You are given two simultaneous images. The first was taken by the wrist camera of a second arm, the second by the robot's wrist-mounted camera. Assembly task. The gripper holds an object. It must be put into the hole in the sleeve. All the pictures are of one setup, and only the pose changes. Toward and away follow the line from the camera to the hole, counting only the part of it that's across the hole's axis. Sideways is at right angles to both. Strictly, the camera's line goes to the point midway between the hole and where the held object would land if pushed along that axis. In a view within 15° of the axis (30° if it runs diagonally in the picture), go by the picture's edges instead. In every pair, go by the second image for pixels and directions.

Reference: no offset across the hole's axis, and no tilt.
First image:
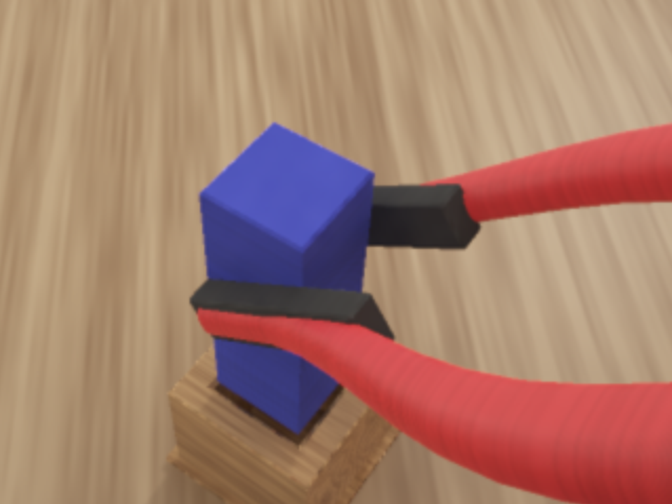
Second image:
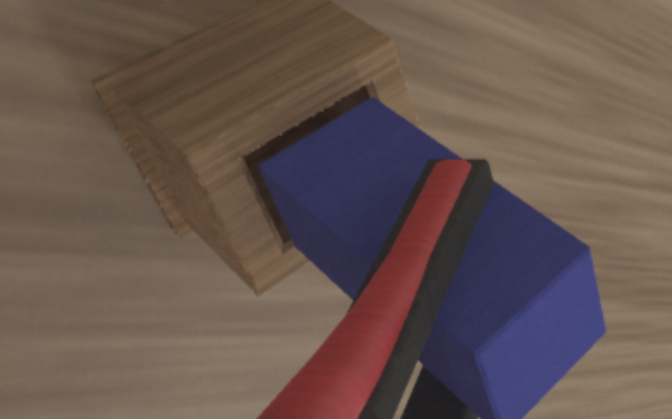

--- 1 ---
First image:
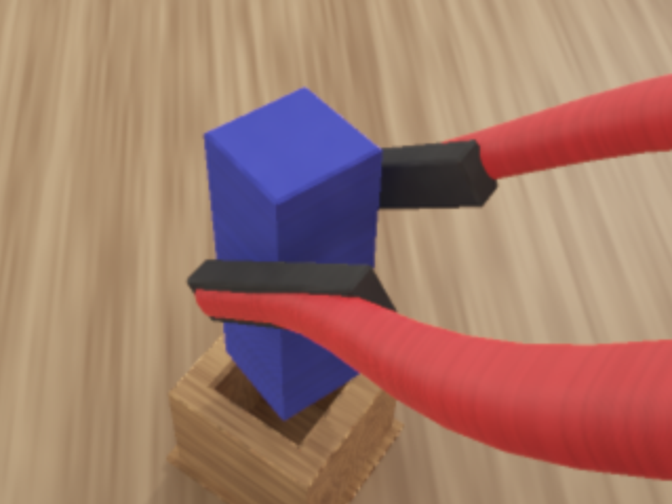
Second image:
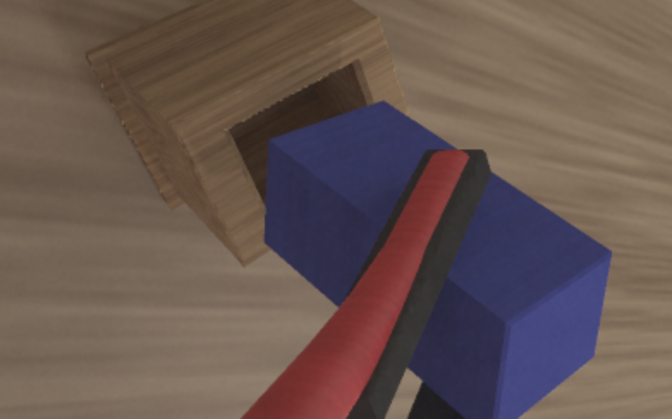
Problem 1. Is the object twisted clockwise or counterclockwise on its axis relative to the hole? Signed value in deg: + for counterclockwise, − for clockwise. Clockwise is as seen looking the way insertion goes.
-18.6
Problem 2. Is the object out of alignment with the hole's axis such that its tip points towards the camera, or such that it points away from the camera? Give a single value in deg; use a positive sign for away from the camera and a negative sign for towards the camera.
-3.8
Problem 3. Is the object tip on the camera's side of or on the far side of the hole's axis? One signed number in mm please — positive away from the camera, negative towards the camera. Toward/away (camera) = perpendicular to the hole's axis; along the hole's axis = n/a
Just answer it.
-0.6
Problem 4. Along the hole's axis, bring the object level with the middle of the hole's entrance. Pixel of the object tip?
(302, 147)
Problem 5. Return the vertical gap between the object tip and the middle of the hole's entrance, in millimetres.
7.8 mm

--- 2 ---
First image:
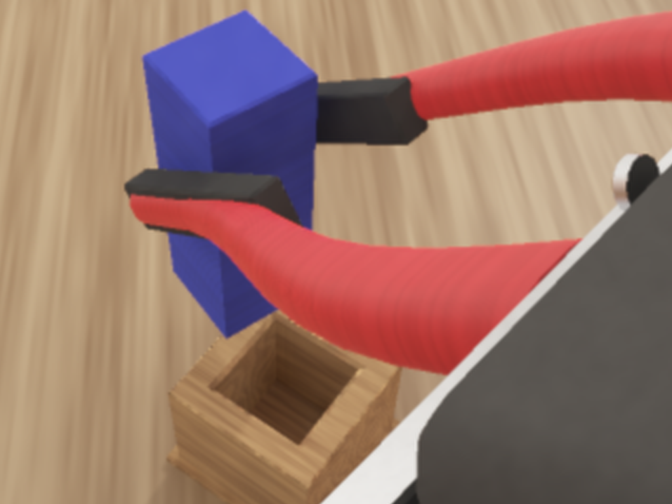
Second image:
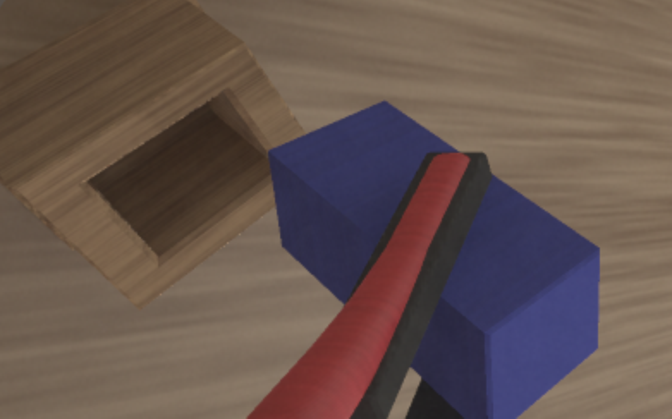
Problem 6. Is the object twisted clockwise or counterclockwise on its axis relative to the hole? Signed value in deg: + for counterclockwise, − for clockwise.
-18.8
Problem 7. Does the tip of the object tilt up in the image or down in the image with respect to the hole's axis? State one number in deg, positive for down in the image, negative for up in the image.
0.0
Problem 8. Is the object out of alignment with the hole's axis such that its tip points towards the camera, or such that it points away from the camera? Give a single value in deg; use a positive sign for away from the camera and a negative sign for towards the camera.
0.1
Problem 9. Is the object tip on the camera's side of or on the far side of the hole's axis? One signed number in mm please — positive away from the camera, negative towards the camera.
6.9
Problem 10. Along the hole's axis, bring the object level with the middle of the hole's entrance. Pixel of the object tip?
(289, 135)
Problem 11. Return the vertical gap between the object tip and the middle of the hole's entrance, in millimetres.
14.9 mm

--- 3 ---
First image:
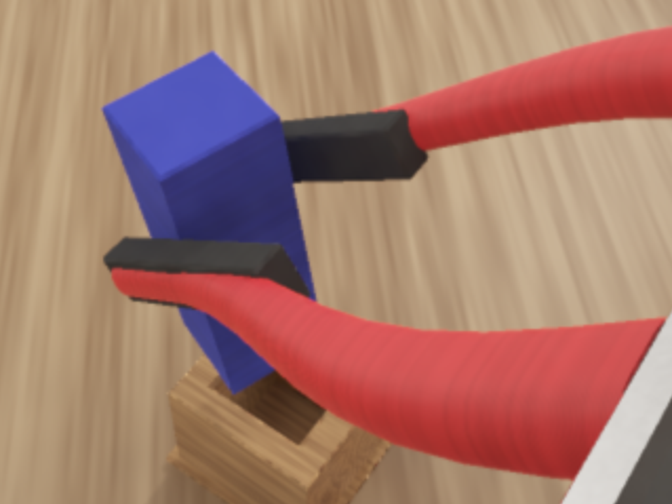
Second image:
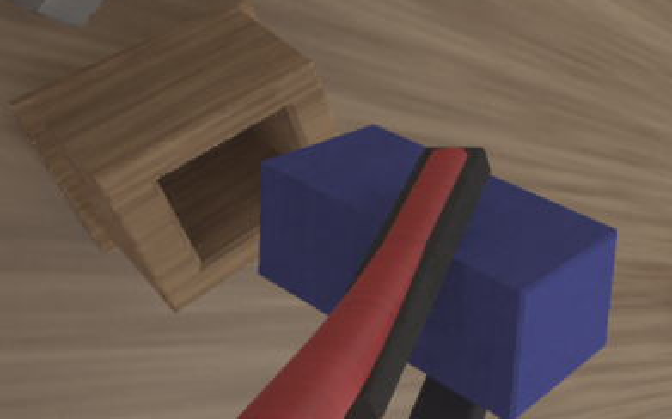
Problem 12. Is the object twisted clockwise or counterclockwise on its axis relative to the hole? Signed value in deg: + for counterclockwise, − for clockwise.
-21.9
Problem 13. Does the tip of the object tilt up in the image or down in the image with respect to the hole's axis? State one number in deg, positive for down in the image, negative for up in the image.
8.2
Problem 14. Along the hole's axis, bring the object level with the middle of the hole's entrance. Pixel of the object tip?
(268, 152)
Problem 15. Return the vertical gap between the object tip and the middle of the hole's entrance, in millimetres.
16.6 mm

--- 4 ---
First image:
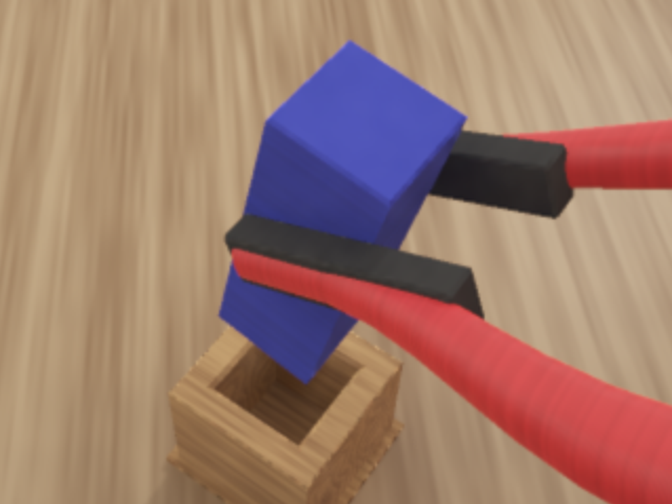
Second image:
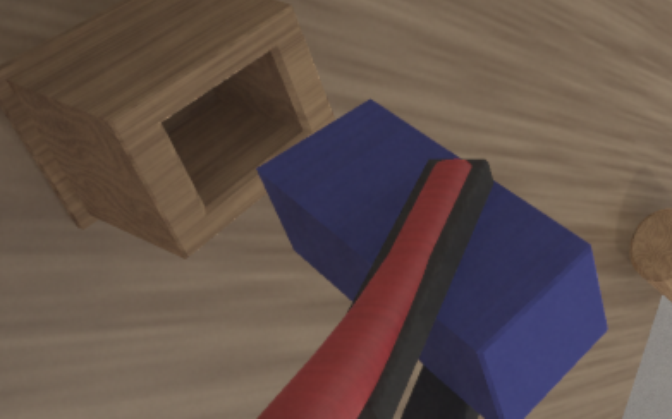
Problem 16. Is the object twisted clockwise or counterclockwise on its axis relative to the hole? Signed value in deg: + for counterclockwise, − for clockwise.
0.0
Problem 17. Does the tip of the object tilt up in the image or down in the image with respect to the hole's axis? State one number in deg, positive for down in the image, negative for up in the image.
-10.1
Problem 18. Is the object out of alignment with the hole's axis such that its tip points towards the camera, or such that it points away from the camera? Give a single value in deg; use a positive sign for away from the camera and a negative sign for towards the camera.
6.3
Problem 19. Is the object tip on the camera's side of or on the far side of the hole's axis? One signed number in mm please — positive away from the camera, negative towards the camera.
-1.9
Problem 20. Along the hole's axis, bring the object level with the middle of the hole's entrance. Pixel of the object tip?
(229, 132)
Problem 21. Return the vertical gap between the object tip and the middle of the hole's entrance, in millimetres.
25.6 mm
